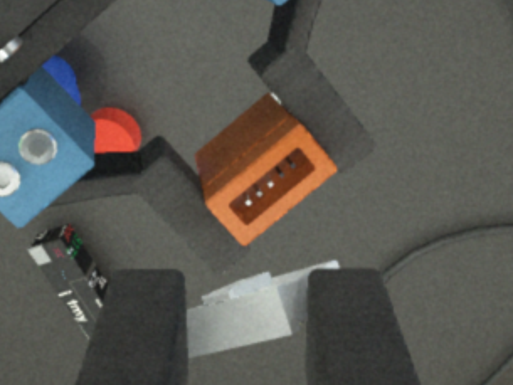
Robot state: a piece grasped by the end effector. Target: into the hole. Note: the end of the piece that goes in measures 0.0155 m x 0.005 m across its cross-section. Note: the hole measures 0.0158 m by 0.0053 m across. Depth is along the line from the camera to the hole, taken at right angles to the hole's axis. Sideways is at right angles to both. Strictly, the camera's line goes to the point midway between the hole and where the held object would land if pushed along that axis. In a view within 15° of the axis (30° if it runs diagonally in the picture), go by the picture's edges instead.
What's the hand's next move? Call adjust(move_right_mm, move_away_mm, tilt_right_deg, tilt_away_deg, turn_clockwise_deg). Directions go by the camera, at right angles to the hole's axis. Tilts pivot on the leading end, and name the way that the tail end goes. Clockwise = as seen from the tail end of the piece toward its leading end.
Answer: adjust(4.1, -4.7, 31, 26, -16)
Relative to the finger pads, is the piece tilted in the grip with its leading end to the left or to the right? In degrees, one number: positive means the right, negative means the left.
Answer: 32
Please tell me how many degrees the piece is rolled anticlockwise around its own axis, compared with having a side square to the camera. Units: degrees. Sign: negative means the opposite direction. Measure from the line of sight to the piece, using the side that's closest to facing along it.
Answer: -10
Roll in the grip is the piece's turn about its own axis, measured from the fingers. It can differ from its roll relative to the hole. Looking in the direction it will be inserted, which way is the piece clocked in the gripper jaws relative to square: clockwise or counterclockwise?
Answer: Counterclockwise
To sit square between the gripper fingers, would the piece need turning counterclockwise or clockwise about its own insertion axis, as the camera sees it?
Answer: Clockwise
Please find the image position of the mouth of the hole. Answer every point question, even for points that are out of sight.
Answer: (272, 186)
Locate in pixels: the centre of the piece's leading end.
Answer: (294, 290)
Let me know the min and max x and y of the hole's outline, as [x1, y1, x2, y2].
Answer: [226, 145, 317, 226]
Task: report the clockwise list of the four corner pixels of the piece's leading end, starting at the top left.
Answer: (243, 285), (337, 259), (350, 295), (255, 319)
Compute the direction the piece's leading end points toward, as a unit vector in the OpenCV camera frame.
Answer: [0.55, -0.14, 0.83]
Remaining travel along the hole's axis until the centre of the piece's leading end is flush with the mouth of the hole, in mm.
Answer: 30.1 mm
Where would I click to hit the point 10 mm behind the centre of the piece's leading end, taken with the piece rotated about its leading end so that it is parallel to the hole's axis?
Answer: (309, 323)
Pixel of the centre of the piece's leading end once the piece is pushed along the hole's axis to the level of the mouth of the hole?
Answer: (262, 220)
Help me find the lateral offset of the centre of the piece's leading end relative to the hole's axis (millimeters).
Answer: 6.2 mm
